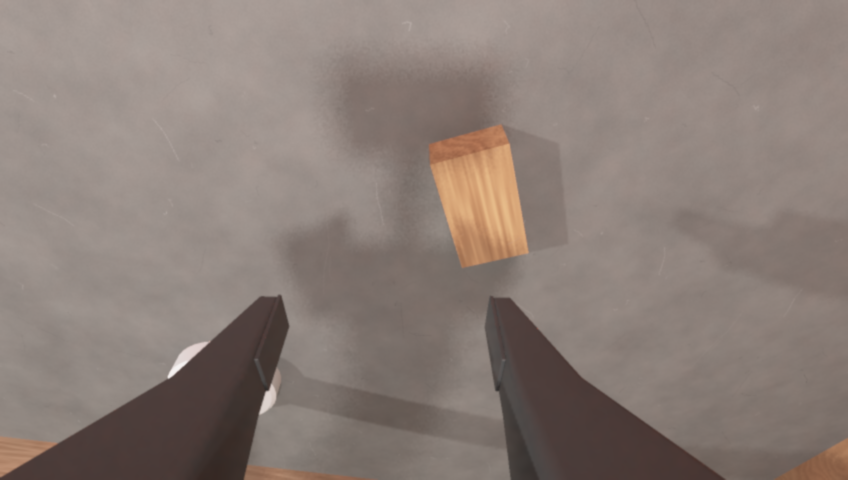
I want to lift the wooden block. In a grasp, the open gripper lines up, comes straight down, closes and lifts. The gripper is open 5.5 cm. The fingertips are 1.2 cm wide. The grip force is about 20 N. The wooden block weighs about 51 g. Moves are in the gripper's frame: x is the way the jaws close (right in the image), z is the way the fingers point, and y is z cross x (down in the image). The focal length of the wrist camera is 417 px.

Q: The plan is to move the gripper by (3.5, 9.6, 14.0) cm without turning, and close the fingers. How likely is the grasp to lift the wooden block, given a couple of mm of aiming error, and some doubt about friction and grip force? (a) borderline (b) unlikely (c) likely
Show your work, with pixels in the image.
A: Open fingertips: (414, 255) and (495, 256)
Their height above the table: 0.9 cm
Way in: clear.
The fingers overlap it by 1.7 cm from their tips.
They only catch its edge, so the first finger pushes it aside.
Answer: b
